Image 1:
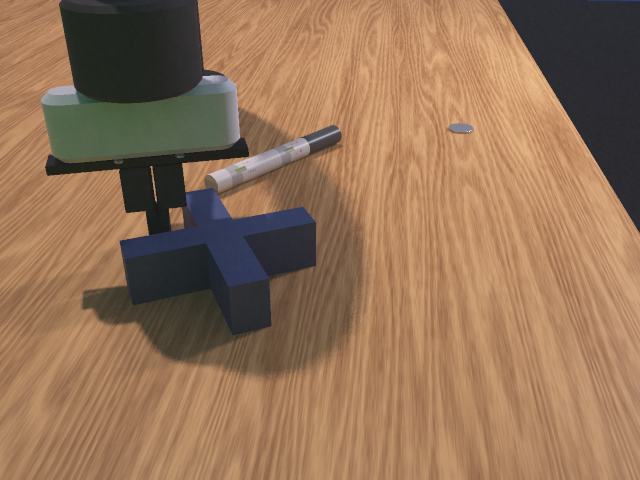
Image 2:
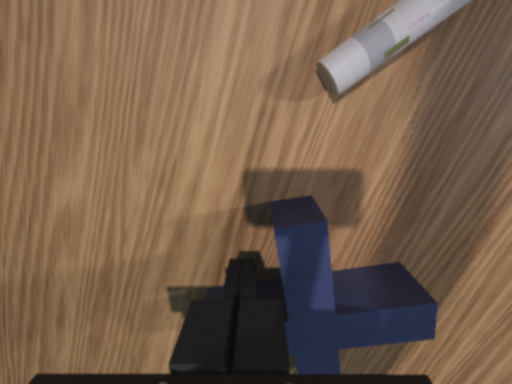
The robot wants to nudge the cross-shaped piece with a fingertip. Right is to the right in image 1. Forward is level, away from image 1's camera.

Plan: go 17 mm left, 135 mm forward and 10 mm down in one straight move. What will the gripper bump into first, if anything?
Nothing
